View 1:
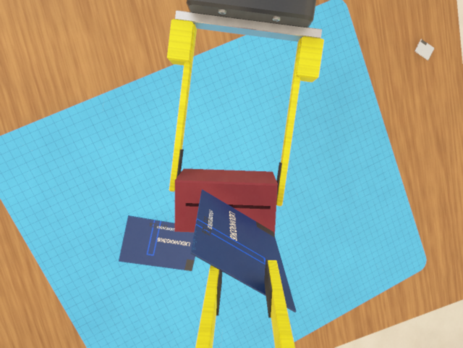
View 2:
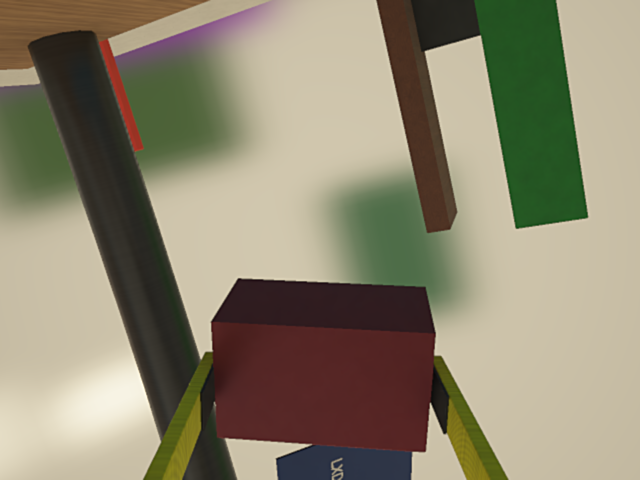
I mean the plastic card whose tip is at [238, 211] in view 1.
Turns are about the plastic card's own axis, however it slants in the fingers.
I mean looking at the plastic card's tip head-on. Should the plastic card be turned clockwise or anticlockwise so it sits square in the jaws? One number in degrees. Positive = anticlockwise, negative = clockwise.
-31
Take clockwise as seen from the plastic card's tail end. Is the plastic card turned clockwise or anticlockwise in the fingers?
Clockwise
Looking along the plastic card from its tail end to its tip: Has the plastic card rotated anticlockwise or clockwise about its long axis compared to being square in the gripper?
Clockwise
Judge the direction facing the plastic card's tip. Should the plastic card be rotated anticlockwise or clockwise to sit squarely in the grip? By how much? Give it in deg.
31° clockwise
